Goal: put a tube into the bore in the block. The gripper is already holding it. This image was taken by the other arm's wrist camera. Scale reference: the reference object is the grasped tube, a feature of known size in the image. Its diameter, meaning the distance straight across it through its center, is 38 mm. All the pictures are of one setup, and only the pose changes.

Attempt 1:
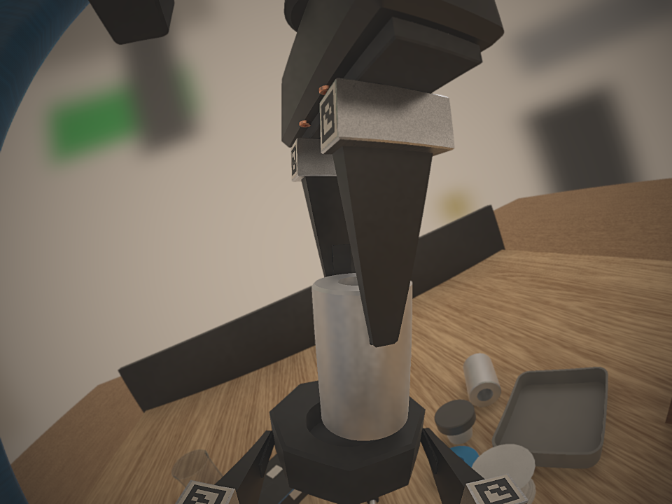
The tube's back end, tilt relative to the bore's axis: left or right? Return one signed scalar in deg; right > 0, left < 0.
-2

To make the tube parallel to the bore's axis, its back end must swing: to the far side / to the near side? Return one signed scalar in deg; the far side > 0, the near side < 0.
-1

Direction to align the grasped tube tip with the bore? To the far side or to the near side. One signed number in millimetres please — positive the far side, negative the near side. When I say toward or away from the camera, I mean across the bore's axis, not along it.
8.1
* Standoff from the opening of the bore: 9.6 mm

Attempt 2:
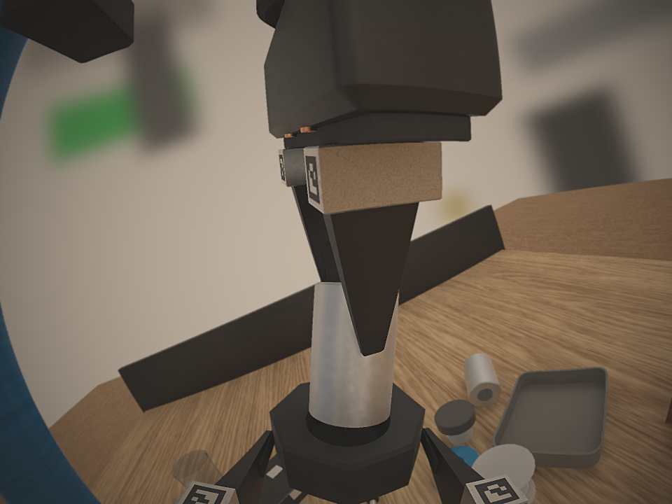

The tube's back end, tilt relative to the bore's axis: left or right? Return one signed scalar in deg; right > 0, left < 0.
3

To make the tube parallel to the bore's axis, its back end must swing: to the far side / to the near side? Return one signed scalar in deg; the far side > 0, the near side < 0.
-14

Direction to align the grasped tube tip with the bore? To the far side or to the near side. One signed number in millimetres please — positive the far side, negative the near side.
0.0
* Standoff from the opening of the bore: 4.9 mm
